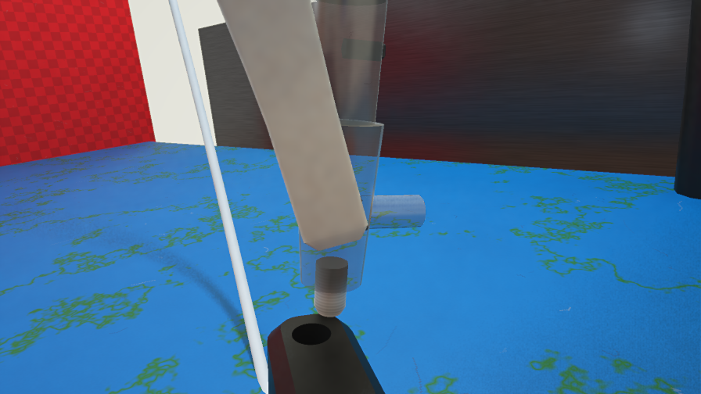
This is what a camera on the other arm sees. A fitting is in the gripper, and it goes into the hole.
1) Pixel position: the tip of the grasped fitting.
(329, 310)
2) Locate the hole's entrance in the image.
(311, 333)
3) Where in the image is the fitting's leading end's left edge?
(317, 310)
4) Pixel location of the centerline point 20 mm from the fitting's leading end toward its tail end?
(335, 196)
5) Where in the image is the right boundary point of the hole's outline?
(331, 333)
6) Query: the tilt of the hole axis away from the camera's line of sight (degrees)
58.0
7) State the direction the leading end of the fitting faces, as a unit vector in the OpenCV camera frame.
[-0.06, 0.97, 0.24]
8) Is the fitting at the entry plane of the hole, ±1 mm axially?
yes
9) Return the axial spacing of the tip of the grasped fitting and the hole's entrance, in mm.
0.2
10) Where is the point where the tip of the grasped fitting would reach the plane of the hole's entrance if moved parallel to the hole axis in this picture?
(329, 311)
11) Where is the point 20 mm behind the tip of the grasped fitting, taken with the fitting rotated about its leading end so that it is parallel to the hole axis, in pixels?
(330, 196)
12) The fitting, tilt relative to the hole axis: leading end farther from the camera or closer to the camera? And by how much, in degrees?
0.5° closer
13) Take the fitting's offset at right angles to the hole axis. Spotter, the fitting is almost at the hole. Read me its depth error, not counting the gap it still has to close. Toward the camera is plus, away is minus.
-6.5 mm
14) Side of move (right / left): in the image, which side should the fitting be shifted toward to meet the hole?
Left
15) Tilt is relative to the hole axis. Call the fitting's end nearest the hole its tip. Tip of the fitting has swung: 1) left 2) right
1
